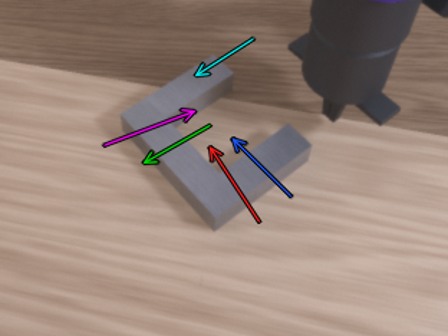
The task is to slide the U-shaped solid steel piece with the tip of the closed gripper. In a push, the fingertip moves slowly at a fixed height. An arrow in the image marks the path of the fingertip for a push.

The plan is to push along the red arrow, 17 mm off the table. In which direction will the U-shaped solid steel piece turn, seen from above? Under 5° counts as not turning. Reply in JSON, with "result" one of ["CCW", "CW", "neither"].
{"result": "neither"}
